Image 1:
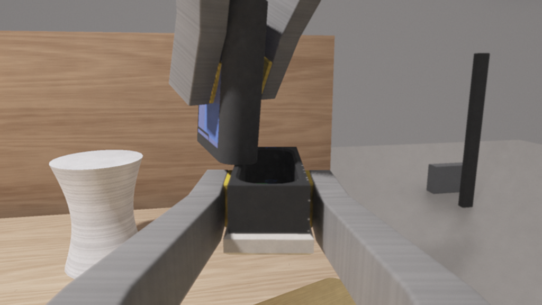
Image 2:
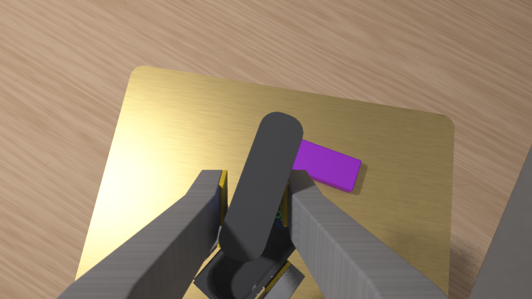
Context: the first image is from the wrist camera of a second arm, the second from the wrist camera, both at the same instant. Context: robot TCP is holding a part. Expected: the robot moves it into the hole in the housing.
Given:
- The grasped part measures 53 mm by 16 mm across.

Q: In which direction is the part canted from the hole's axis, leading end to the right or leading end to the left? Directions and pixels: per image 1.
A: Left

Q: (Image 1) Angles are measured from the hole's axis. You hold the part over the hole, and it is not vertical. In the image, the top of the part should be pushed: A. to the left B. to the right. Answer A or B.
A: A

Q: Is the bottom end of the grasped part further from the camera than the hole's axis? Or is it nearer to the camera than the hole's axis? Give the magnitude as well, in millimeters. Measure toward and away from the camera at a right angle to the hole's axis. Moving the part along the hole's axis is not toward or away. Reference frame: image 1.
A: 19 mm further

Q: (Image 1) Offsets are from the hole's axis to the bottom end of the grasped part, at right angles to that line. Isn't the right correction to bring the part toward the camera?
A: Yes

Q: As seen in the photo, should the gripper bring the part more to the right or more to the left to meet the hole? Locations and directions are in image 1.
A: It should bring it more to the right.

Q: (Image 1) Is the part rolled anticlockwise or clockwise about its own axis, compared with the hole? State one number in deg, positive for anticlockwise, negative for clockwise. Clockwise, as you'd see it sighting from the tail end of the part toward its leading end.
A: 22

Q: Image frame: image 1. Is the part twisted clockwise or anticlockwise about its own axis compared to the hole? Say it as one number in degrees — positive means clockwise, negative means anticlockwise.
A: -22

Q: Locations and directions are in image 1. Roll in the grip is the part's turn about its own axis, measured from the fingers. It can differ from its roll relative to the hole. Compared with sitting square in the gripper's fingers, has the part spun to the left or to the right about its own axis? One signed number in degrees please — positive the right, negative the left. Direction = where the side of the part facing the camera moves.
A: -20
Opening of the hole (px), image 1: (268, 162)
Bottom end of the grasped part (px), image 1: (224, 150)
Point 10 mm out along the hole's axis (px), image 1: (268, 137)
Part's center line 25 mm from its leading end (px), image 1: (226, 93)
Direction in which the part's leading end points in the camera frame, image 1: [-0.07, 0.98, 0.20]
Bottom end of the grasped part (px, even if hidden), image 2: (251, 195)
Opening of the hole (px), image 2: (258, 249)
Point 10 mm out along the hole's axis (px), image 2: (258, 250)
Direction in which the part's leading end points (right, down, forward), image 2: [-0.09, 0.19, 0.98]
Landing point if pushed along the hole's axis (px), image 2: (251, 195)
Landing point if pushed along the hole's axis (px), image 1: (224, 152)

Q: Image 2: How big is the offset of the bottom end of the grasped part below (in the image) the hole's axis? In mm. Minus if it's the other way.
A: -26

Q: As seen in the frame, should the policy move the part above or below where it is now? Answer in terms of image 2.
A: Below
